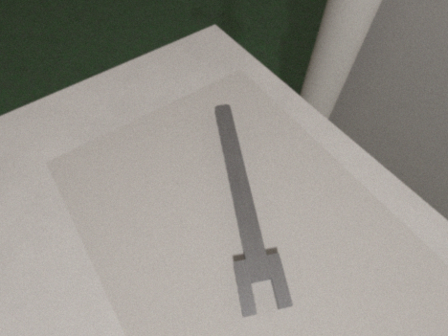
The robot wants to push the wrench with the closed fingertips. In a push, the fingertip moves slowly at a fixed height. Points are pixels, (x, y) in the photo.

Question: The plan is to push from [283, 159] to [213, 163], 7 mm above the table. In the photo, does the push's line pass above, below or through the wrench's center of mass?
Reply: Above it

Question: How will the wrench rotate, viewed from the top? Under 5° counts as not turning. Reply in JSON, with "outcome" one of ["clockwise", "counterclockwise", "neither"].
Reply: {"outcome": "counterclockwise"}
